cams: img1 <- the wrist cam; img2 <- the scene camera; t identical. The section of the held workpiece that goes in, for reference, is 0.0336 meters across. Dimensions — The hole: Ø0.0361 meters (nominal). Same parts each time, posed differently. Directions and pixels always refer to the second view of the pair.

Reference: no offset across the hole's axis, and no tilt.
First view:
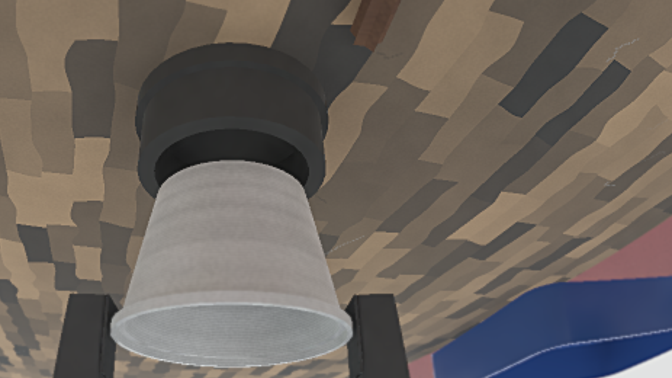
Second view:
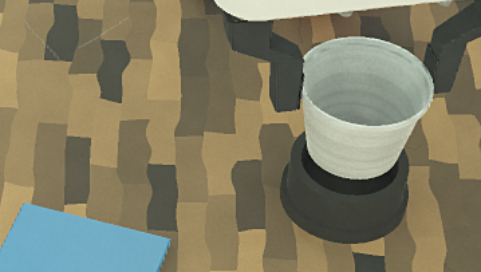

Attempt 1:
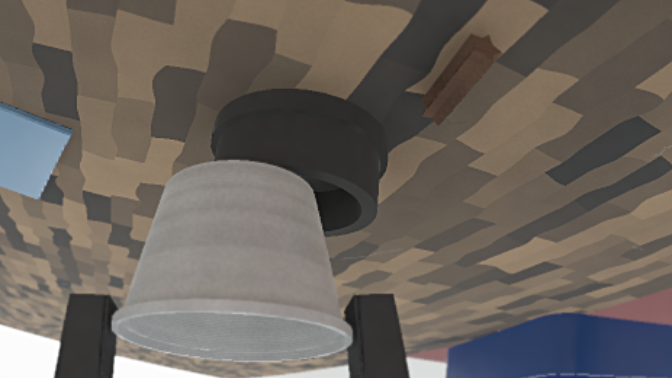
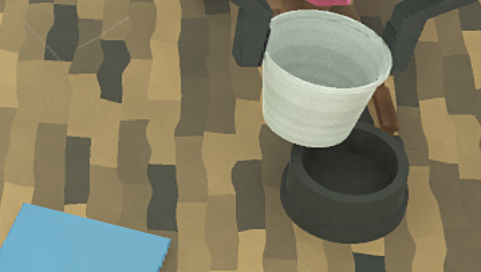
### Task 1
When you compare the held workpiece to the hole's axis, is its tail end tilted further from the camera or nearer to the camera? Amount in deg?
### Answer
6° further

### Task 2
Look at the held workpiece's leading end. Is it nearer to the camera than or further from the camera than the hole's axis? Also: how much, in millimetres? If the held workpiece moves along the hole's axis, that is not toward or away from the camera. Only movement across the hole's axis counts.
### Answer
10.5 mm further
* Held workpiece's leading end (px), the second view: (307, 118)
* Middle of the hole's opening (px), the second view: (349, 160)
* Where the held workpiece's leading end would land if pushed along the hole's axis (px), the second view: (304, 133)
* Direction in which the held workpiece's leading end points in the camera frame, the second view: [-0.14, 0.74, 0.66]

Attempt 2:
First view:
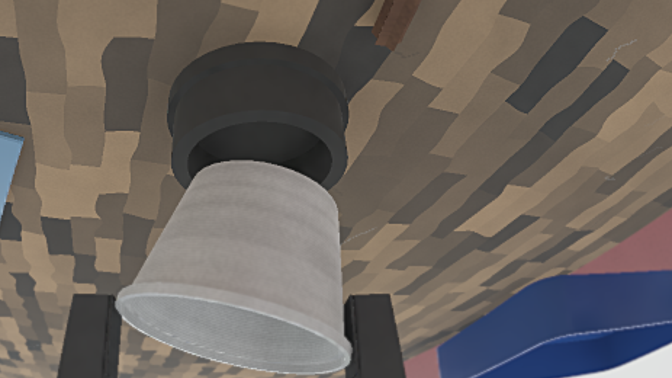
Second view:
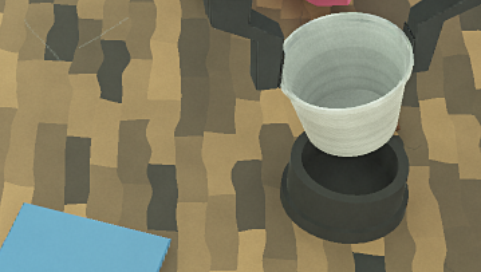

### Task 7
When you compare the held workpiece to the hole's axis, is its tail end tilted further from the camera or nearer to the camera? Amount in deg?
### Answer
7° nearer

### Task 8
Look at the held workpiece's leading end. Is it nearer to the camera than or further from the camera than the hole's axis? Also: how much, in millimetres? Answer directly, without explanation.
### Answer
5.4 mm further
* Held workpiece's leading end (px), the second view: (351, 122)
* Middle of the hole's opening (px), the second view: (349, 160)
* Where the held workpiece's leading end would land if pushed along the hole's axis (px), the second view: (345, 149)
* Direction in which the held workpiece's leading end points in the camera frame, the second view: [0.19, 0.63, 0.76]

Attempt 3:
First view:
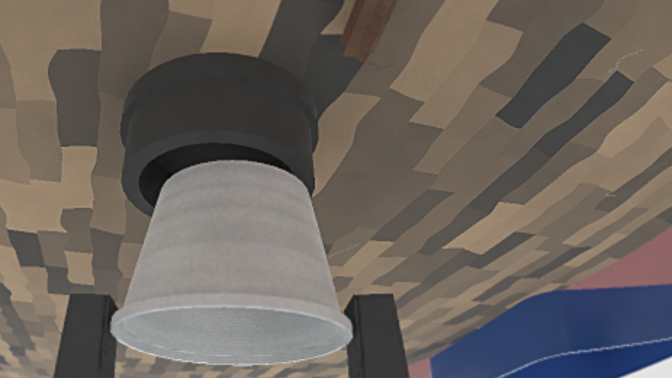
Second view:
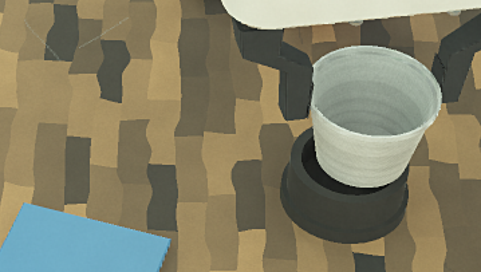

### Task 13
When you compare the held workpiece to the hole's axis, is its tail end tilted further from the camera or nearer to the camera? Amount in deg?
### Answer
1° nearer

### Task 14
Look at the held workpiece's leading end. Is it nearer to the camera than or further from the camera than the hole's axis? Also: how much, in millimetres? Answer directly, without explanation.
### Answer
1.2 mm further
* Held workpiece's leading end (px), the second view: (361, 154)
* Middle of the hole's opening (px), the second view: (349, 160)
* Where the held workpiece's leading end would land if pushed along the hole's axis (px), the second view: (360, 160)
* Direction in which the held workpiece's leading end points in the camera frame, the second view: [-0.02, 0.68, 0.73]

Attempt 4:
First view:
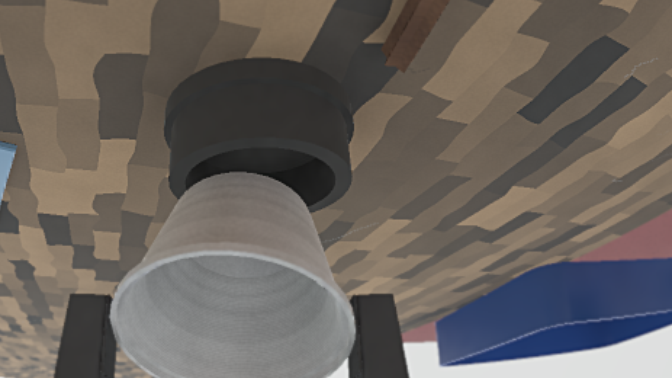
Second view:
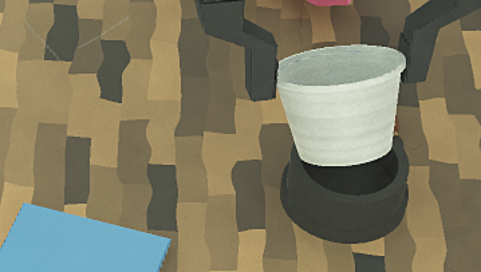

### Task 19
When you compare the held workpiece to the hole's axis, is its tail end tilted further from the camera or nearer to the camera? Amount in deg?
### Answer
22° further

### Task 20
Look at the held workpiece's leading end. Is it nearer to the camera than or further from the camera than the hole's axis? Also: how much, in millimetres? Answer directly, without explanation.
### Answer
5.2 mm nearer
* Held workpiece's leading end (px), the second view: (345, 149)
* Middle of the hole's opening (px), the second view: (349, 160)
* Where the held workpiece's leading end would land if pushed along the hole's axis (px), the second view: (341, 168)
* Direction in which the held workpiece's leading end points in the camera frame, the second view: [0.14, 0.92, 0.37]
